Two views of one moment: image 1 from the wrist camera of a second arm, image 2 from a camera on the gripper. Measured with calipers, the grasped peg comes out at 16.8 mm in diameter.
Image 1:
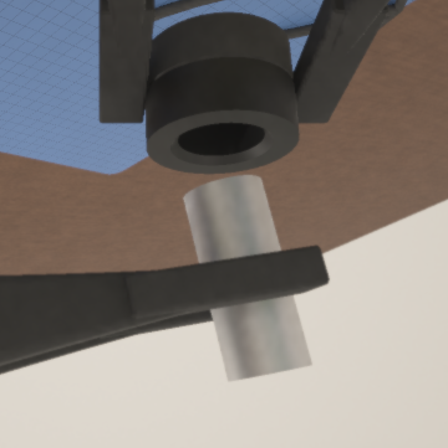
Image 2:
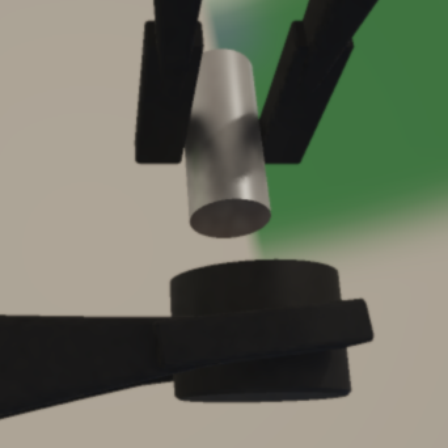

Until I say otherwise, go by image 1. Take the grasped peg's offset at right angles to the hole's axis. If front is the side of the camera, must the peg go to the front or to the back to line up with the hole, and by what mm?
To the back, 4.8 mm.
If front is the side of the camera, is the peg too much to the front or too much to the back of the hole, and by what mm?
Too much to the front, 4.8 mm.
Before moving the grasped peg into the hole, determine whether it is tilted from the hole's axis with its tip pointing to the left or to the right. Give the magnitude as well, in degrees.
left, 10°
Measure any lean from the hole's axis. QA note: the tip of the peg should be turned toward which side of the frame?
Right
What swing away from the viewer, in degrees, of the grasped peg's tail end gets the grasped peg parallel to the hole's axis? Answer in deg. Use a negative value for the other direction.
-6
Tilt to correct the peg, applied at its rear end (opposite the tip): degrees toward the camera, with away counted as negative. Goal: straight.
6°
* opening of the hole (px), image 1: x=221, y=145
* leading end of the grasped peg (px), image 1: x=222, y=189
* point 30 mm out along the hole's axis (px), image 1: x=229, y=274
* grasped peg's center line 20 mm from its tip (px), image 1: x=245, y=280
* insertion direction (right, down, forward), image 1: [0.00, -0.95, 0.31]
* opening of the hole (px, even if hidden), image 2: x=251, y=279
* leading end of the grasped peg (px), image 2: x=229, y=219
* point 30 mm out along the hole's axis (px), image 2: x=241, y=146
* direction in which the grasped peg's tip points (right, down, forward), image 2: [-0.01, 0.89, -0.46]
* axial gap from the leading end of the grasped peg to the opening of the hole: 12.5 mm
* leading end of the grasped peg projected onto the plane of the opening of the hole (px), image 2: x=233, y=277
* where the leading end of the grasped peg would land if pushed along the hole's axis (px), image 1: x=218, y=136
